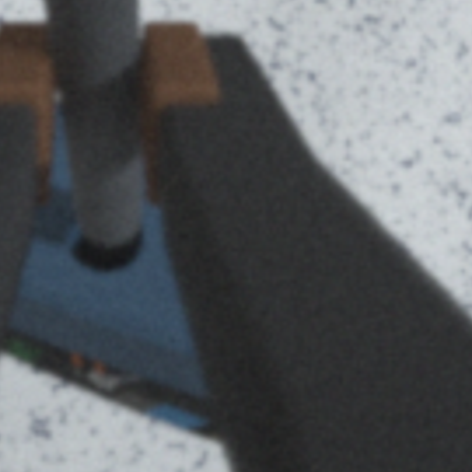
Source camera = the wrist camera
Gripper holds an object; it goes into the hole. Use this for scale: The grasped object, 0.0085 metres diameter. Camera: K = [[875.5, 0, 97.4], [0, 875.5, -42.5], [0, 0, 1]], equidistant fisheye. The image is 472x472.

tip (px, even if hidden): (109, 218)
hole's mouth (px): (105, 237)
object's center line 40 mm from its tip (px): (94, 35)
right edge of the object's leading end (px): (137, 218)
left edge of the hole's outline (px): (66, 236)
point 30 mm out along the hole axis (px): (107, 125)
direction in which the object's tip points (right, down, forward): [0.05, 0.67, 0.74]
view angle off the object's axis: 25.1 degrees
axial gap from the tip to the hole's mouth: 5.3 mm
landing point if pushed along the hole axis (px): (109, 234)
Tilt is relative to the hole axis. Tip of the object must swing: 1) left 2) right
1
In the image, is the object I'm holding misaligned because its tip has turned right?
Yes
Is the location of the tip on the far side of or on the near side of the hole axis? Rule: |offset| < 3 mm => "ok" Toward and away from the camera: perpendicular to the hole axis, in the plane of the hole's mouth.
ok
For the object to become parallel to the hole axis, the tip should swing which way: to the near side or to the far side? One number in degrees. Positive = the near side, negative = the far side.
-0.2
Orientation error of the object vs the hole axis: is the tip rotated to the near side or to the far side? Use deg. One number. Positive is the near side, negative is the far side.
0.2
